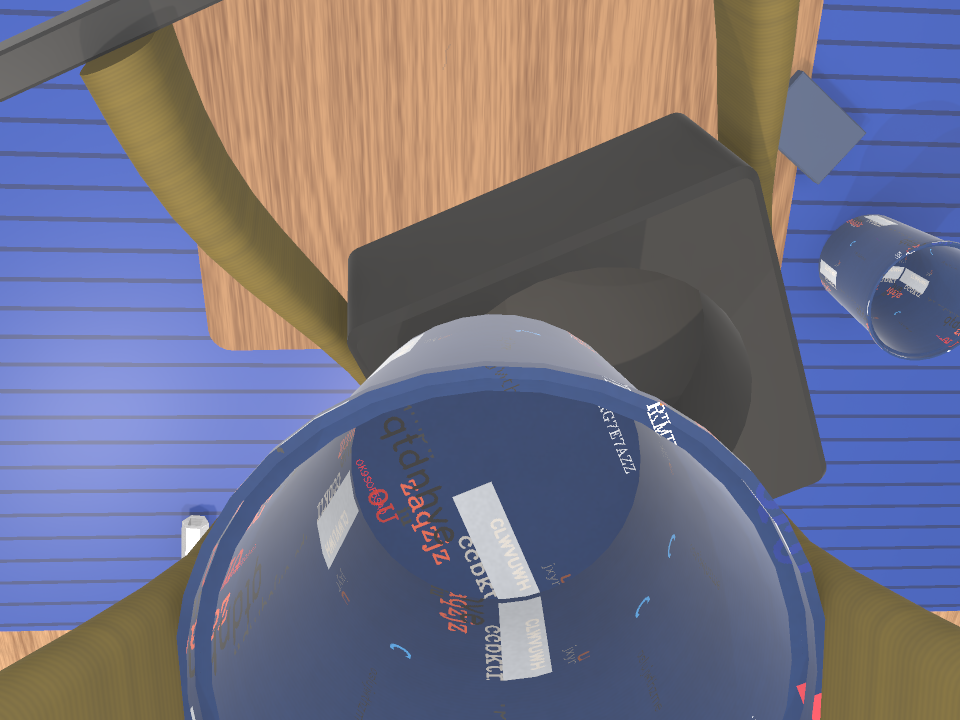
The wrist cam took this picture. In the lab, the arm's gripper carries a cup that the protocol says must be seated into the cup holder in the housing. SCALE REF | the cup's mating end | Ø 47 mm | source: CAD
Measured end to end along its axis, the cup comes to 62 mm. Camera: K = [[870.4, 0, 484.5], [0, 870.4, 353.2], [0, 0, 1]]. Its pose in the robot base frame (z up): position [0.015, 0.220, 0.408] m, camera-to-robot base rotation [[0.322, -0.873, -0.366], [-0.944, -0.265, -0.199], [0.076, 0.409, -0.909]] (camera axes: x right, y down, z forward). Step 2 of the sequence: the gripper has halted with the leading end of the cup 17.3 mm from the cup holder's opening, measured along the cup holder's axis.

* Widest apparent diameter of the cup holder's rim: 330 px
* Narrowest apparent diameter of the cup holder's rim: 264 px

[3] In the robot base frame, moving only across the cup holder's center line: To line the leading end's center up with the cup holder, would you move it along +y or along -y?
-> -y
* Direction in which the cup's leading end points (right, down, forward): [0.00, -0.19, 0.98]

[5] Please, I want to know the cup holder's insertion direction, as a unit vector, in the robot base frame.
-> [0.07, 0.08, -0.99]

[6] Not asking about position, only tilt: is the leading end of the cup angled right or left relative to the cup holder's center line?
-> Right

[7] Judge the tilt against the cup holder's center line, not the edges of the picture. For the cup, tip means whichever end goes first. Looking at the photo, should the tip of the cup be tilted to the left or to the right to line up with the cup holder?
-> To the left.
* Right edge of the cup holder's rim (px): (750, 365)

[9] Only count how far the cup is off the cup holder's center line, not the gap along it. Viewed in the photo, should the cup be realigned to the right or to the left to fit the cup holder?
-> Right
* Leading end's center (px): (495, 462)
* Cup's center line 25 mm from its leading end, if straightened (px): (522, 576)
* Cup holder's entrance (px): (592, 417)

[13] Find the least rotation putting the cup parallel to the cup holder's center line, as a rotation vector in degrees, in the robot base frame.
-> [13, -16, 0]
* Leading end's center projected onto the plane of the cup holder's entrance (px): (481, 402)

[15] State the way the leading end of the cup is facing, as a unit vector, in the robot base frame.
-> [-0.20, -0.15, -0.97]

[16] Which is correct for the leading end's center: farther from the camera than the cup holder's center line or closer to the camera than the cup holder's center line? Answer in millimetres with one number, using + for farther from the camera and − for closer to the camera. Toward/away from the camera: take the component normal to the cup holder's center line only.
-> -10.6

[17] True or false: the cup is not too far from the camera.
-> True
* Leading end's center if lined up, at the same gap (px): (618, 477)

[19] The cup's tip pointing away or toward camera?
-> away

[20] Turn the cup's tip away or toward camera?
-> toward
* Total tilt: 21°
